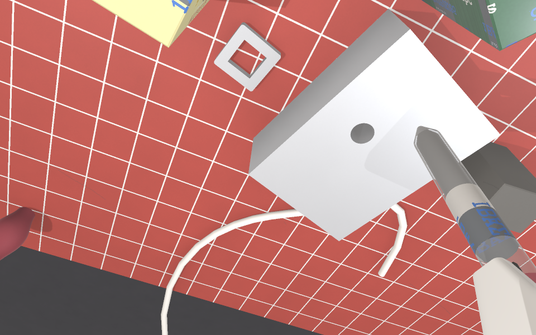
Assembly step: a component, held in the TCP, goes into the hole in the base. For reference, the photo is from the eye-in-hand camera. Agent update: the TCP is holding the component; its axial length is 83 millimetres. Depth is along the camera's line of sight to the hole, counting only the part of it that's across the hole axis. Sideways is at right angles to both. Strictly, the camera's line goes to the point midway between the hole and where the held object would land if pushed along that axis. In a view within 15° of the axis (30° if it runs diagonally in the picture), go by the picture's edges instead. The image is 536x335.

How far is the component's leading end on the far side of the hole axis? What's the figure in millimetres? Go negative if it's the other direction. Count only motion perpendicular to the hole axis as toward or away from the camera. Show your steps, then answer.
Tip at [420, 128], hole at [362, 133]
Gap along the axis ≈ 35.5 mm
Pushed straight in, it lands at [397, 91]
Its miss has a component of 23.5 px toward the camera
Scale that way ≈ 1.78 px/mm
Offset = 23.5 / 1.78 = 13.2 mm
Answer: -13.2
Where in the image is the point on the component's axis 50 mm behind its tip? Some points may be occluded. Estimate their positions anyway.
[477, 218]
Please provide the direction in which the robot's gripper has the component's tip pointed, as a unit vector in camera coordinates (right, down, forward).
[0.03, -0.58, 0.82]
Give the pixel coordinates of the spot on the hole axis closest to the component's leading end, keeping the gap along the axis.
[376, 175]
